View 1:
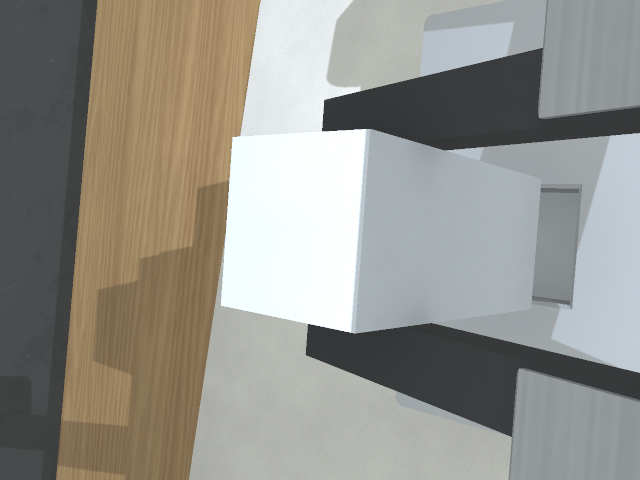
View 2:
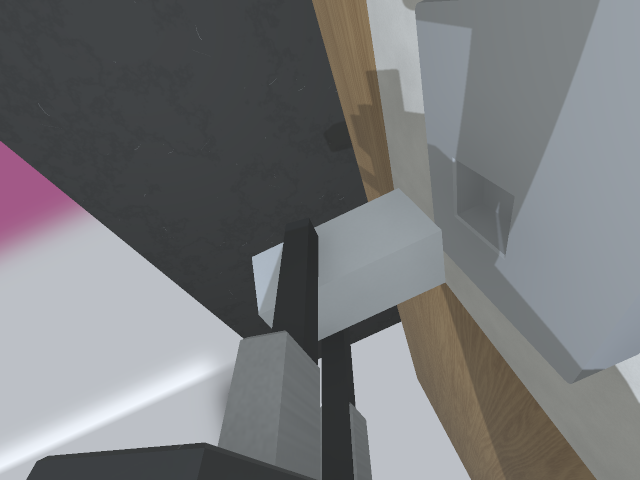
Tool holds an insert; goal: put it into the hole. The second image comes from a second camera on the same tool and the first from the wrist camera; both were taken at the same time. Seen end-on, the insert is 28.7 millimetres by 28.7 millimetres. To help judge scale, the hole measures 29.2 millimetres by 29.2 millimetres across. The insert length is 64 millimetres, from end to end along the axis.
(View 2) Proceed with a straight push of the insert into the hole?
Yes. It's lined up and straight, so push it straight in.
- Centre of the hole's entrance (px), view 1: [516, 242]
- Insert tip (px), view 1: [475, 239]
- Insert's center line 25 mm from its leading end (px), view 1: [420, 235]
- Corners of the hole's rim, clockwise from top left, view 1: [469, 186], [577, 188], [568, 305], [461, 291]
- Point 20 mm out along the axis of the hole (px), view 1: [482, 239]
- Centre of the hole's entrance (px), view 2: [478, 208]
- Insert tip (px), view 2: [421, 234]
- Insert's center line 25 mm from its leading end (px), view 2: [363, 261]
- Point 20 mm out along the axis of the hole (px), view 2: [430, 230]
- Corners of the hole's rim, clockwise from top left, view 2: [453, 160], [511, 197], [503, 256], [455, 215]
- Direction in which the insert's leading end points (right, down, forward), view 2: [0.90, -0.43, -0.03]
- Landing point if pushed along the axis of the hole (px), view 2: [478, 208]
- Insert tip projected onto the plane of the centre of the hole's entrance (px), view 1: [516, 243]
